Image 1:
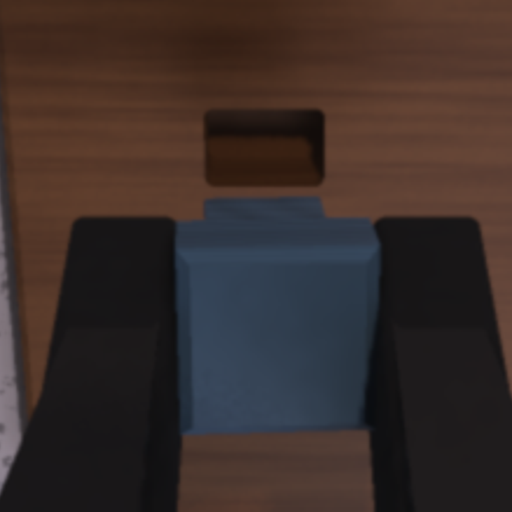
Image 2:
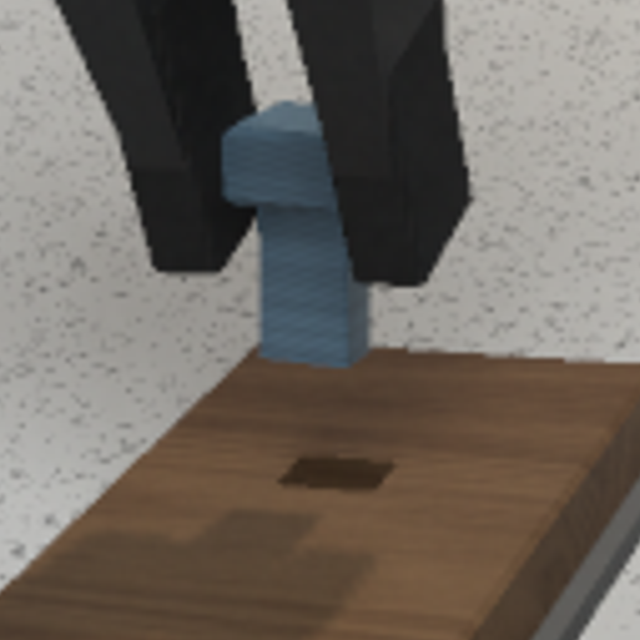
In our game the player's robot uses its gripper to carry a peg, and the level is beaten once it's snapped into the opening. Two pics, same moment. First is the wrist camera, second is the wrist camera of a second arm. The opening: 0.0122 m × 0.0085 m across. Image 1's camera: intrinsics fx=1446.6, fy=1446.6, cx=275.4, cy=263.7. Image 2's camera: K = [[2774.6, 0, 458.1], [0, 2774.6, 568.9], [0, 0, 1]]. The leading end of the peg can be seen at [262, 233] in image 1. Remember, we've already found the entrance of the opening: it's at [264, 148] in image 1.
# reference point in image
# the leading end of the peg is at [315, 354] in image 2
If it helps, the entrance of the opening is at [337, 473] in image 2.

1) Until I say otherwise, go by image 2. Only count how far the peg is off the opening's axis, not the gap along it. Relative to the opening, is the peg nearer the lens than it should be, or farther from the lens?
Nearer
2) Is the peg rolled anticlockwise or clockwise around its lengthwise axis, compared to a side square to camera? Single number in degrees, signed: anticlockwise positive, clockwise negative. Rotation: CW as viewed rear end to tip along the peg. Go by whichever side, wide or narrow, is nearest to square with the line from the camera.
-23
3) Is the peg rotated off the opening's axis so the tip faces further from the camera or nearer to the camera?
Nearer
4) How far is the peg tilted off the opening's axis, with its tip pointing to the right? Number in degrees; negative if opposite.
-5
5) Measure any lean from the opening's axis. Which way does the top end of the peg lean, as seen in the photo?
Right
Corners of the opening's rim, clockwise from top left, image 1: [203, 108], [325, 108], [324, 187], [205, 187]
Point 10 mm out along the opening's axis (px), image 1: [263, 185]
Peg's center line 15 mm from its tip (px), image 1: [270, 290]
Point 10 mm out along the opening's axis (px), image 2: [328, 394]
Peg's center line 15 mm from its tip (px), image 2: [313, 224]
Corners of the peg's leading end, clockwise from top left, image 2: [259, 357], [283, 340], [370, 350], [347, 368]
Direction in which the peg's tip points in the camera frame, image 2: [-0.01, 0.93, 0.38]
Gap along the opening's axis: 15.9 mm
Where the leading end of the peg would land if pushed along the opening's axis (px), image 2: [329, 482]
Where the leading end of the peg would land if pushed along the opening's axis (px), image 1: [263, 170]
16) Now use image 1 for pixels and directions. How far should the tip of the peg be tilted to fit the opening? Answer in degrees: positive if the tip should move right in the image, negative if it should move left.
+3°
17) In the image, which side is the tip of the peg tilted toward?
Left
